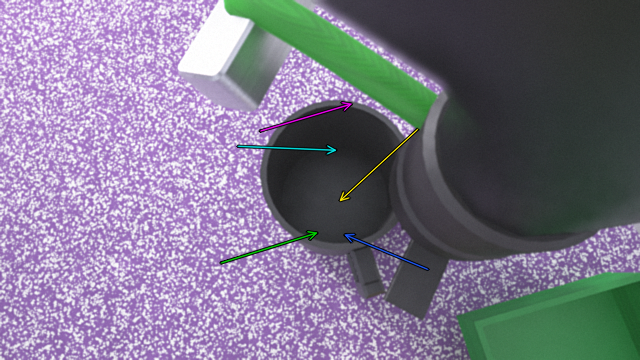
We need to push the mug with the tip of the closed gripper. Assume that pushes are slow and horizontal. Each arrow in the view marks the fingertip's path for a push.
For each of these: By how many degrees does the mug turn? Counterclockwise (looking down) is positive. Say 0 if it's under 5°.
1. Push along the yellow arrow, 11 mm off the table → 0
